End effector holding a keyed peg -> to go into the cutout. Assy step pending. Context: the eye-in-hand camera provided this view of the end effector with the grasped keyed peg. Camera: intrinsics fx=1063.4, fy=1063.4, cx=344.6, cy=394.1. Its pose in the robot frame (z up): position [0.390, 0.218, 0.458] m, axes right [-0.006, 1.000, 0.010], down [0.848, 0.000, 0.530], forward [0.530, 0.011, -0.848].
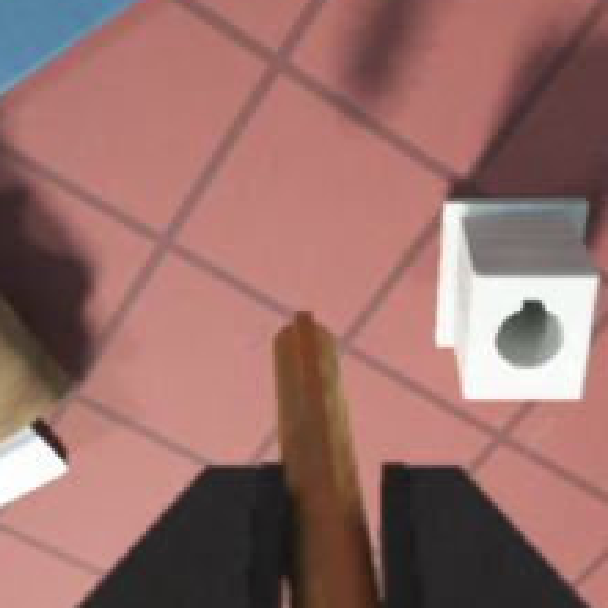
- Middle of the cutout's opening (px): (529, 338)
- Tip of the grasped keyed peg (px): (303, 348)
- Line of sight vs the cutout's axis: 30.7 deg
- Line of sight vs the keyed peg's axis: 25.6 deg
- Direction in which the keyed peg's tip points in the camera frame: [-0.09, -0.47, 0.88]
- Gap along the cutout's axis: 1.1 mm
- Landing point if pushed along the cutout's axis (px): (303, 344)

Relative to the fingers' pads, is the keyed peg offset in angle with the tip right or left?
Left

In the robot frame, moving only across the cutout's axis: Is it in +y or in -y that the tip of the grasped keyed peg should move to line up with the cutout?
+y

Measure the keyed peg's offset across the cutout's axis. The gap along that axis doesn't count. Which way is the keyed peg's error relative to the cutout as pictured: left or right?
Left

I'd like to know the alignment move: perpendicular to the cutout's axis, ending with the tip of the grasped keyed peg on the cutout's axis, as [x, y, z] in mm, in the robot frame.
[-0.8, 28.5, 0.0]

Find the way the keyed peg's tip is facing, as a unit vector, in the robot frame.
[0.07, -0.08, -0.99]

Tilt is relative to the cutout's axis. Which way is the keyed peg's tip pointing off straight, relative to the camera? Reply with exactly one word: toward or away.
away

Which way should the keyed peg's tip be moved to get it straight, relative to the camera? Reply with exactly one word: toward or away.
toward

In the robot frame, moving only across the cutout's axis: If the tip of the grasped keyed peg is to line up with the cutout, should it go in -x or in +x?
-x

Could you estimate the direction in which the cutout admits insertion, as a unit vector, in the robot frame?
[0.00, 0.00, -1.00]
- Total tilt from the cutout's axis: 6.0 deg
